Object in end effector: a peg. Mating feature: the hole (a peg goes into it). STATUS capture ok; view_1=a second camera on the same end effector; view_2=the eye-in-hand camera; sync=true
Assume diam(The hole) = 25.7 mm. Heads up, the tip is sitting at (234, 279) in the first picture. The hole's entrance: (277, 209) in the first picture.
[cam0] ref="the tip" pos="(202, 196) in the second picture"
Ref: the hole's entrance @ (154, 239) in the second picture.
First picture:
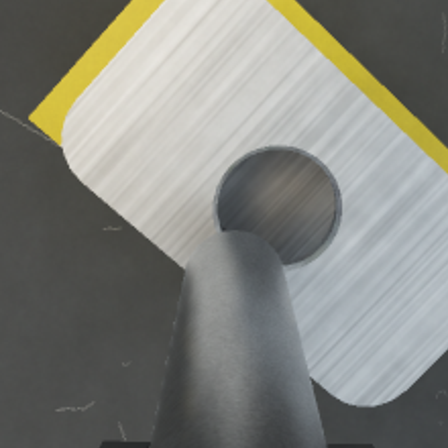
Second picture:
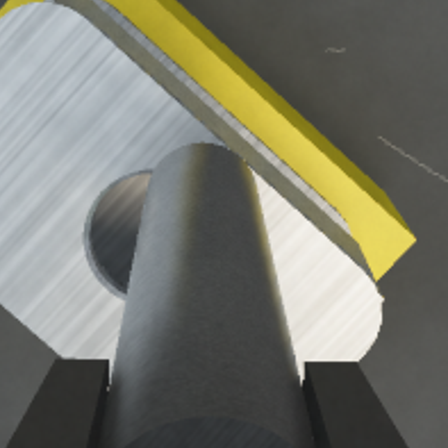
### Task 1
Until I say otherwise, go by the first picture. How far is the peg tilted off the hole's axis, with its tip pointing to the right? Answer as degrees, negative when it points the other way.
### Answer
+1
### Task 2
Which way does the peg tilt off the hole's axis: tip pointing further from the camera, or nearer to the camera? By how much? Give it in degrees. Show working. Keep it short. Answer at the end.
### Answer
Tip at (234, 279)
50 mm back along its center line: (236, 376)
If it were straight, that would be at (248, 391)
The difference has a component of 17.0 px nearer to the camera
At about 6.56 px/mm, that's 17.0 / 6.56 = 2.6 mm
Its tail end leans asin(2.6 / 50) = 3° that way, so its tip points further from the camera
Answer: further, 3 degrees
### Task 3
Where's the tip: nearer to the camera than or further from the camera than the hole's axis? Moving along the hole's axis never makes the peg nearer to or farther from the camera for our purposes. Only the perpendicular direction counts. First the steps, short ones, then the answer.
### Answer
The first picture: tip at (234, 279), hole at (277, 209)
The second picture: tip at (202, 196), hole at (154, 239)
Let g be the gap along the axis, d the offset away from the first picture's camera, and s the offset to the right in the first picture
s ≈ -12.0 mm
In the first picture it looks 9.8 mm out along the axis: 0.25 g + 0.96 d + 0.13 s = 9.8
In the second picture it looks -9.4 mm out along the axis: 0.3 g - 0.84 d + 0.46 s = -9.4
Solving: g = 11.7 mm, d = 8.8 mm
Answer: further
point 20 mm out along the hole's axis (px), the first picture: (287, 234)
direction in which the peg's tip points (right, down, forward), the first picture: [-0.04, -0.17, 0.99]
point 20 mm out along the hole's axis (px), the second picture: (145, 273)
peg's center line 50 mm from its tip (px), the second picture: (204, 312)
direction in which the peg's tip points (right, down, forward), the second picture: [-0.04, -0.17, 0.99]
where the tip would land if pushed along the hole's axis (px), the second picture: (204, 181)
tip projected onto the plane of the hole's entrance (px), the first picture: (232, 262)
